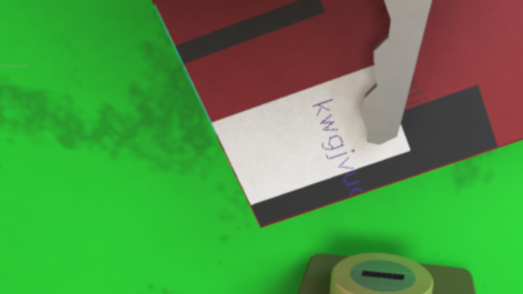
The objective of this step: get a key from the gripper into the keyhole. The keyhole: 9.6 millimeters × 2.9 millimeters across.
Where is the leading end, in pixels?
(373, 140)
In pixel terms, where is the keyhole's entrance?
(383, 275)
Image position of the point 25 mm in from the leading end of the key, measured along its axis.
(398, 32)
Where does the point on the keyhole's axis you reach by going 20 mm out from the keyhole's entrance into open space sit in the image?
(392, 193)
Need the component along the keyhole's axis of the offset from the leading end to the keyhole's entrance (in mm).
31 mm
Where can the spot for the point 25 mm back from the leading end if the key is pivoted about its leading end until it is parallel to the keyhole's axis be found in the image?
(386, 18)
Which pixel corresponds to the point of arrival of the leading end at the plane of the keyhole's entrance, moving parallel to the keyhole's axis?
(360, 273)
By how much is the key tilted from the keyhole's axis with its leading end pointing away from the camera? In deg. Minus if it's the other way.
19
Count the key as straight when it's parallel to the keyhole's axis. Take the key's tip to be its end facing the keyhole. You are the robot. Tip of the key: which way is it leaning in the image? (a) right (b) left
b
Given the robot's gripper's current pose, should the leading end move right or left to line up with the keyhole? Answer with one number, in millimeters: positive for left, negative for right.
-5
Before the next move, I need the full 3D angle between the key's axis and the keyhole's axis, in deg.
19°
